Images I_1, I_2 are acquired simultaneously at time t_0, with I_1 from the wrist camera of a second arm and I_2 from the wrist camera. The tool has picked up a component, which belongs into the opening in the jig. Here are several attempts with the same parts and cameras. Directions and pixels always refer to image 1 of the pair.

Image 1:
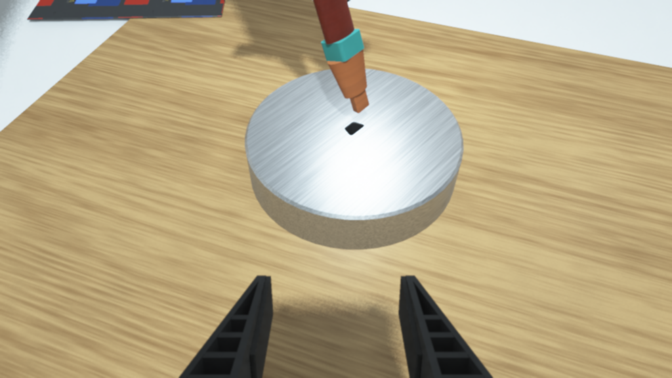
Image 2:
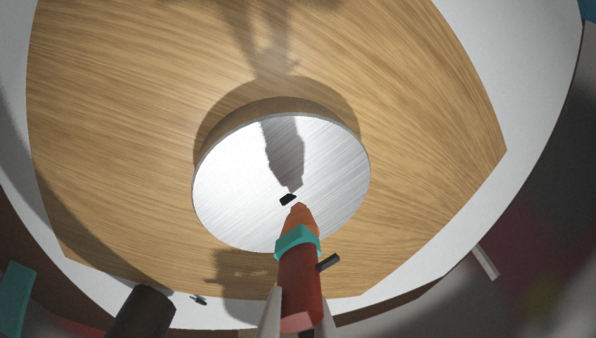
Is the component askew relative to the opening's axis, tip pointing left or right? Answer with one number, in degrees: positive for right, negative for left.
17
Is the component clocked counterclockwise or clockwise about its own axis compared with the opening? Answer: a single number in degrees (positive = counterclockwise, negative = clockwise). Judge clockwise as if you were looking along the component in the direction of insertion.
3
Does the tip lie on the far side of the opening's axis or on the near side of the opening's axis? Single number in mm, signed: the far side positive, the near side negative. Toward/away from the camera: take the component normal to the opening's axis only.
4
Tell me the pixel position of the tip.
(360, 108)
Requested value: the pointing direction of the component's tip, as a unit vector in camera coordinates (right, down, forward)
[0.27, 0.79, 0.54]
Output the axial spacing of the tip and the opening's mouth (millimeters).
11 mm

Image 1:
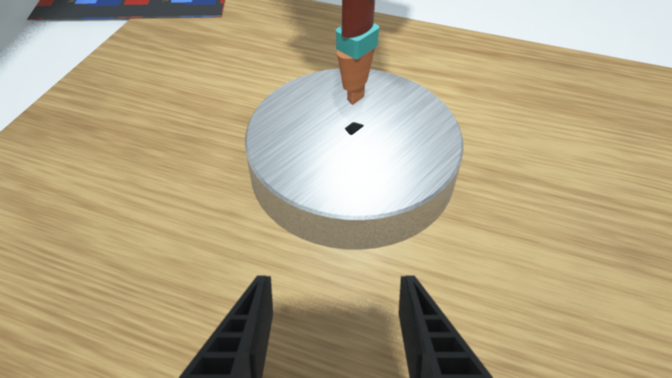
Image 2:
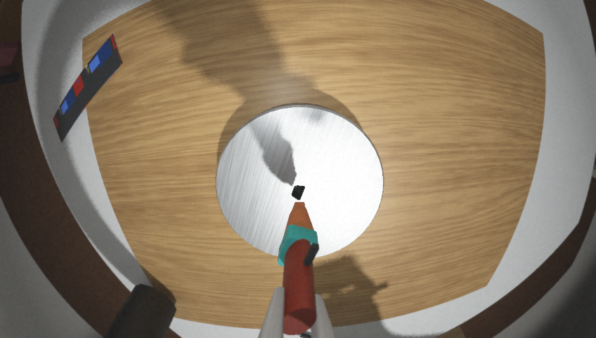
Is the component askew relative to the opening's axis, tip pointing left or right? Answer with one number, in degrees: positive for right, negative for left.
0
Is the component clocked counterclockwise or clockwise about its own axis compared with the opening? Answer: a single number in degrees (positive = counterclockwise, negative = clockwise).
0
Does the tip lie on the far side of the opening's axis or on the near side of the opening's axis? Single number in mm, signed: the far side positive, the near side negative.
0
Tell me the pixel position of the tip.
(354, 98)
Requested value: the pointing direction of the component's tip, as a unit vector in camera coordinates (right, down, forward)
[-0.01, 0.66, 0.75]
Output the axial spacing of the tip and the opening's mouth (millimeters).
20 mm

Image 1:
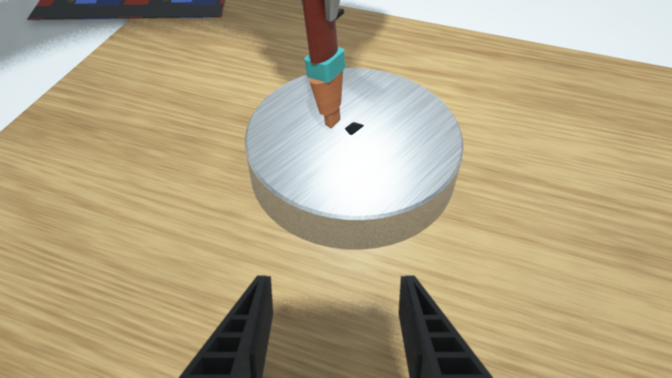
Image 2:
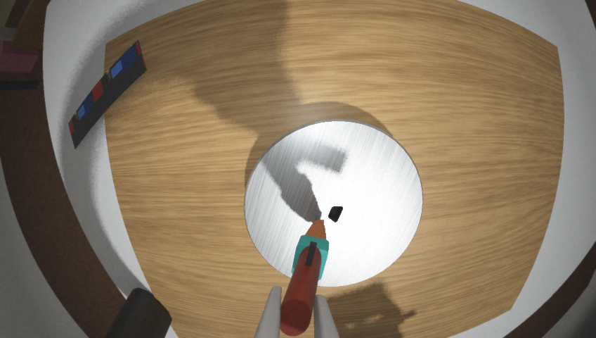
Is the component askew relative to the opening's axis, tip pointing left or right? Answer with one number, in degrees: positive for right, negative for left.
6
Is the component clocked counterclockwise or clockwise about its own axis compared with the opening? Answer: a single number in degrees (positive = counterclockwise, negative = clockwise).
10
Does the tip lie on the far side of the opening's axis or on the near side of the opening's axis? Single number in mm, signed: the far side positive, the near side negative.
-2
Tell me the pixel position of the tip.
(332, 122)
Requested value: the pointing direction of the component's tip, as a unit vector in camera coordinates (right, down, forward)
[0.09, 0.73, 0.68]
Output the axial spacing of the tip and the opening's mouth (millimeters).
5 mm

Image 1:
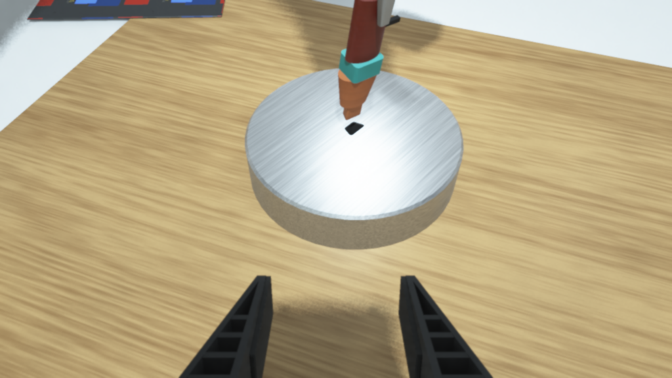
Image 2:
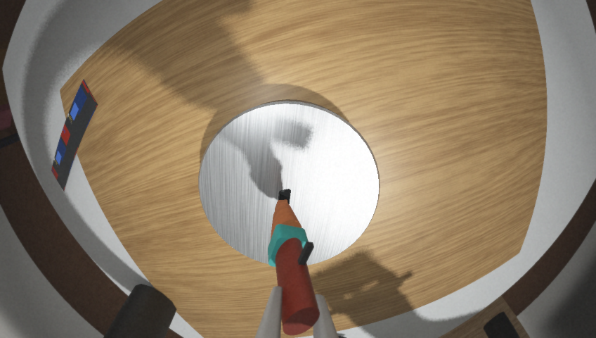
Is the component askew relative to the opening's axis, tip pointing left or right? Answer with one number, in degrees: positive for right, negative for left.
-7
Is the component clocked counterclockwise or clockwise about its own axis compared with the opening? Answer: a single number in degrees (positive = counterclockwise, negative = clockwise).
-12
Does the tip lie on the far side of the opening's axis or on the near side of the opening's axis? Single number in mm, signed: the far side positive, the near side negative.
0
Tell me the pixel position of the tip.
(350, 114)
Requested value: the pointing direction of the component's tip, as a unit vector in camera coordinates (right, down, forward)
[-0.12, 0.58, 0.81]
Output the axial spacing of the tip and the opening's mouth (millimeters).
9 mm

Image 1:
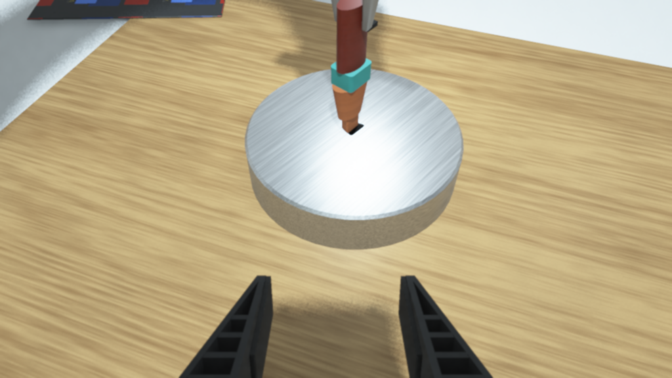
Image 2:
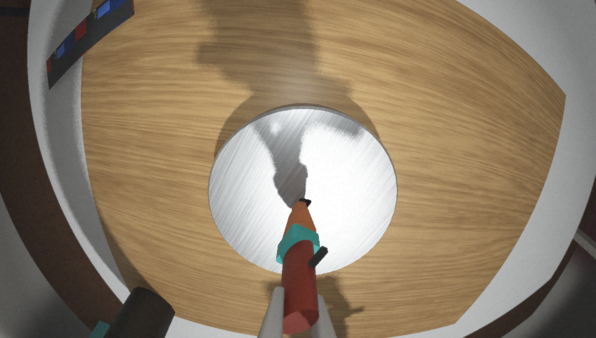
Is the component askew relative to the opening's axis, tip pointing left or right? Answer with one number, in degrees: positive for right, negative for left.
0
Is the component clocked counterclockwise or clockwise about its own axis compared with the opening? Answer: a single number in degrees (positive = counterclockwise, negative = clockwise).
2
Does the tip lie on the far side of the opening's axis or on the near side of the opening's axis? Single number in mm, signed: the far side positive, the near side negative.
0
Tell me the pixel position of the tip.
(349, 126)
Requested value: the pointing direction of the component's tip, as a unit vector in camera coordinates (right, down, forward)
[-0.01, 0.66, 0.75]
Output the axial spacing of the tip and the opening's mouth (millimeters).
1 mm
